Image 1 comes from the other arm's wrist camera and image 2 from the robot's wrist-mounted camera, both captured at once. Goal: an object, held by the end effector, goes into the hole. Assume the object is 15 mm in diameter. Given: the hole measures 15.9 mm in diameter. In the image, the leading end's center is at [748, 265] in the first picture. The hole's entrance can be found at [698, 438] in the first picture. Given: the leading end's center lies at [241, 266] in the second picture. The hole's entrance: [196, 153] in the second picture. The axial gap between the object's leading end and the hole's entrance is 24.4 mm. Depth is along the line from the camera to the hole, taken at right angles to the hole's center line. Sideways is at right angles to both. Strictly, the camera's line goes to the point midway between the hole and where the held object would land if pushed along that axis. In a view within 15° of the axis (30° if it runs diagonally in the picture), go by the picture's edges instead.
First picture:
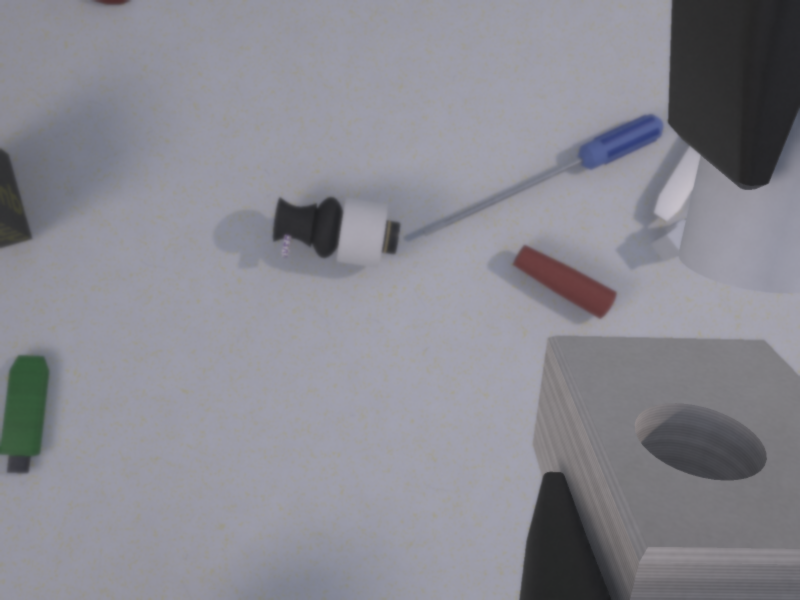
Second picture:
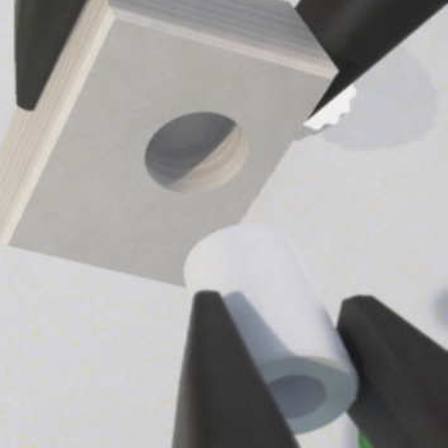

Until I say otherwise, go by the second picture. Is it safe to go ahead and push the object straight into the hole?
Yes. It's lined up and straight, so guide it straight in.

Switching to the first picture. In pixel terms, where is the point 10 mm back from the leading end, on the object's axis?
[771, 178]

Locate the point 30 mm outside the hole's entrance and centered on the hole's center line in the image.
[759, 217]

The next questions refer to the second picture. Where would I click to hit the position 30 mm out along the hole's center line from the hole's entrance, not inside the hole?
[253, 299]

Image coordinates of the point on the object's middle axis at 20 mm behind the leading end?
[290, 395]

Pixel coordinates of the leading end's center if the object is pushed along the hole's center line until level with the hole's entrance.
[196, 152]

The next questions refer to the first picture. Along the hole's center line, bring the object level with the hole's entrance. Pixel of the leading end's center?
[700, 439]

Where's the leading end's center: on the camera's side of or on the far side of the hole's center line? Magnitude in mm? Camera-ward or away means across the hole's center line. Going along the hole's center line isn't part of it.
0 mm
